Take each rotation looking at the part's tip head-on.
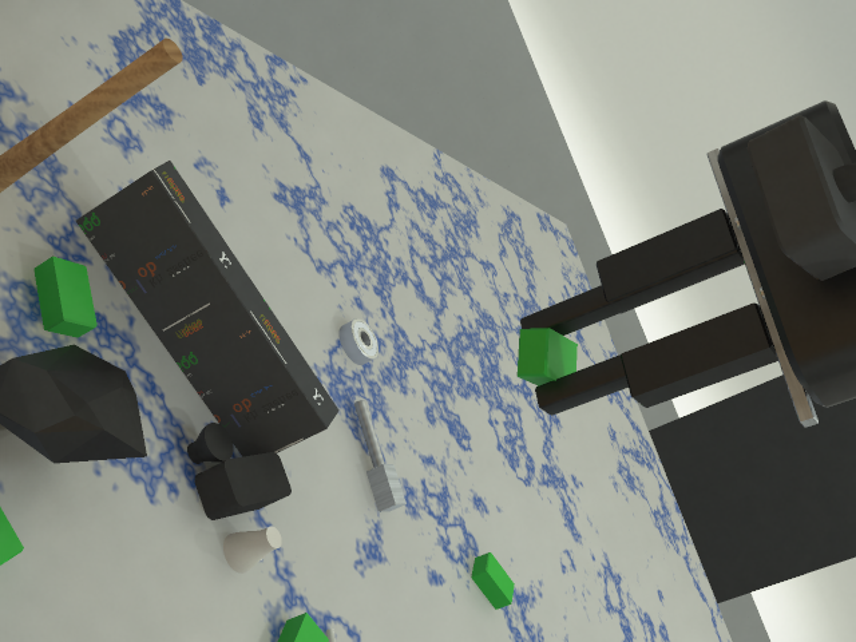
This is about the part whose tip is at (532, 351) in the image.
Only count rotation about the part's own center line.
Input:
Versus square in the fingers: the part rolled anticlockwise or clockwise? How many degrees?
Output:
19.4° clockwise
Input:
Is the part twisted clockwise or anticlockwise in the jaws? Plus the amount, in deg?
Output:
19.4° clockwise
